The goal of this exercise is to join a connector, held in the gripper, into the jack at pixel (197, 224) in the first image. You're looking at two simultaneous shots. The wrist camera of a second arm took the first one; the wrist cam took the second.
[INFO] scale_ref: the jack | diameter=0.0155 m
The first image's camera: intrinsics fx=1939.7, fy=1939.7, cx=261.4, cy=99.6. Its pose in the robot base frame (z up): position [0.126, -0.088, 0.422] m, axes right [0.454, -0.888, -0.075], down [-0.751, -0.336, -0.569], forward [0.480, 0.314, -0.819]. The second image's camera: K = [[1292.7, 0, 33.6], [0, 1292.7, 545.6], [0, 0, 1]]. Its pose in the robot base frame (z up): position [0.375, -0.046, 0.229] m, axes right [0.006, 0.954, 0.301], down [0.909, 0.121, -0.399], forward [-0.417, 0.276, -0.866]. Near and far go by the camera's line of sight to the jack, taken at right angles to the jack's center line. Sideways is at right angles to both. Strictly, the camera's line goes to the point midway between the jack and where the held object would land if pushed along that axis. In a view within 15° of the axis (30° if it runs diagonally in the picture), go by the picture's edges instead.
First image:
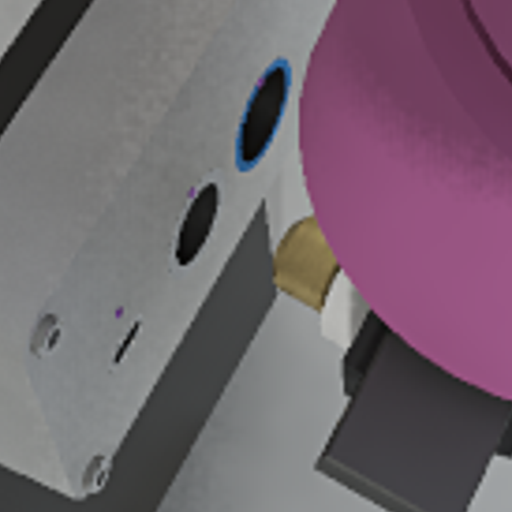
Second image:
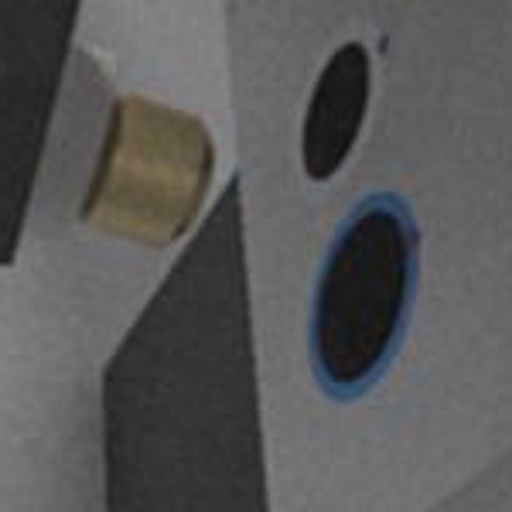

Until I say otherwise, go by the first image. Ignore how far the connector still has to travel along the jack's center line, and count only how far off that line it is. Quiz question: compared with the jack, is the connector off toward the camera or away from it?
Away from it
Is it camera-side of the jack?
No.
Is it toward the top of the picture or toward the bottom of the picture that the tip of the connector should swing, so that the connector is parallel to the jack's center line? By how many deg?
Down, 7°
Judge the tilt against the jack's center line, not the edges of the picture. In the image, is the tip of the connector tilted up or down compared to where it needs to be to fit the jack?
up
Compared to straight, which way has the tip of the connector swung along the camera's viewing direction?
Away from the camera
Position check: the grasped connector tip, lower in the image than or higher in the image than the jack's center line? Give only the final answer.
Higher
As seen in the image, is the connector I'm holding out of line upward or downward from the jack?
upward
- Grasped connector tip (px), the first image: x=288, y=246
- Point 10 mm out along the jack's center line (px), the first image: x=247, y=245
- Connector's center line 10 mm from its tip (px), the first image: x=335, y=272
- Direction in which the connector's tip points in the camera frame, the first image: [-0.82, -0.43, 0.37]
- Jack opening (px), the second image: x=334, y=112
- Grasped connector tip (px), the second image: x=195, y=189
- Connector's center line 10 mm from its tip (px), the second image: x=114, y=162
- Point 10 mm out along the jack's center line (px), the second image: x=255, y=93
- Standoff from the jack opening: 1.37 cm
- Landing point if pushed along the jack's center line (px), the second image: x=303, y=212
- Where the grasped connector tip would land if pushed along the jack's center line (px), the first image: x=221, y=218
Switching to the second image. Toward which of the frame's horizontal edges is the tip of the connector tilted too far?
Toward the bottom edge
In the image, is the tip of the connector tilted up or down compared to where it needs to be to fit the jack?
down
